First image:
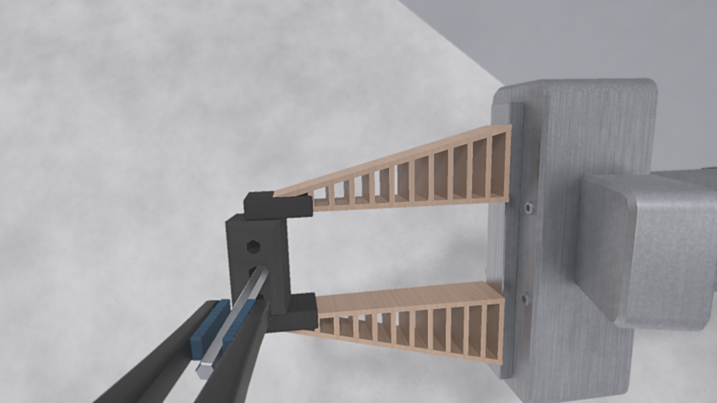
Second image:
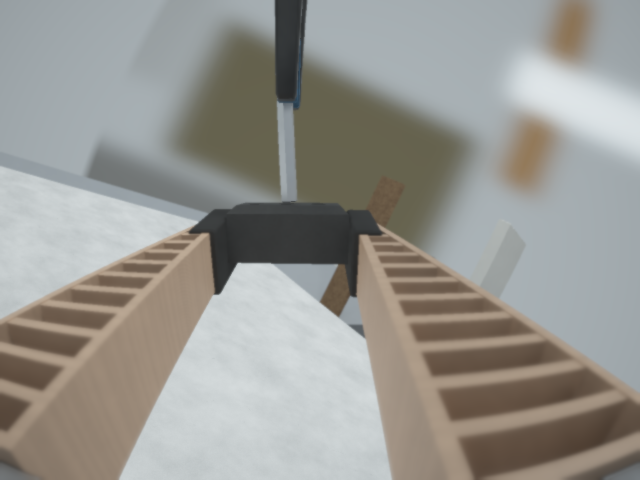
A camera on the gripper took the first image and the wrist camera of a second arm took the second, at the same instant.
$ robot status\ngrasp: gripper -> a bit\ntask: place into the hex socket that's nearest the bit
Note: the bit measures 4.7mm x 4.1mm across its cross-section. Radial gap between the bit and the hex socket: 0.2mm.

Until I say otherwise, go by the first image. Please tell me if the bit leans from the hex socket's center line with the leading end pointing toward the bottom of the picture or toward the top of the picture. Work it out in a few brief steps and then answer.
Leading end at [262, 271]
50 mm back along its center line: [212, 359]
If it were straight, that would be at [210, 347]
The difference has a component of 11.8 px toward the bottom of the picture
At about 4.22 px/mm, that's 11.8 / 4.22 = 2.8 mm
Its tail end leans asin(2.8 / 50) = 3° that way, so its leading end points toward the top of the picture
Answer: up

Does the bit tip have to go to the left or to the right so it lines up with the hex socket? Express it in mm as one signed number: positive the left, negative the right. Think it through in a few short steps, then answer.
Leading end at [262, 271], hex socket at [255, 273]
Gap along the axis ≈ 0.7 mm
Pushed straight in, it lands at [262, 270]
Its miss has a component of 7.3 px to the right
Scale that way ≈ 2.98 px/mm
Offset = 7.3 / 2.98 = 2.4 mm
Answer: 2.4

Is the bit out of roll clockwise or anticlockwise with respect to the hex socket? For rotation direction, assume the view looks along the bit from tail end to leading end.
anticlockwise

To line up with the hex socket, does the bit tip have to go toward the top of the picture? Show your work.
Leading end at [262, 271], hex socket at [255, 273]
Gap along the axis ≈ 0.7 mm
Pushed straight in, it lands at [262, 270]
Its miss has a component of 3.2 px toward the top of the picture
Scale that way ≈ 2.85 px/mm
Offset = 3.2 / 2.85 = 1.1 mm
Answer: no
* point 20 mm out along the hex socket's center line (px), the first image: [239, 297]
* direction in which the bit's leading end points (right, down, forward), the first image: [0.00, -0.24, 0.97]
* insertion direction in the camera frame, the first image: [0.00, -0.18, 0.98]
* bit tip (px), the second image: [289, 201]
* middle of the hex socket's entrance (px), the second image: [286, 203]
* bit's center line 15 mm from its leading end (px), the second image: [286, 149]
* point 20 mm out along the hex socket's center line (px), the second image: [287, 135]
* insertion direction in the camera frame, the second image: [-0.01, 0.99, 0.15]
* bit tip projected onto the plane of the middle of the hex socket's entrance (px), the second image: [289, 204]
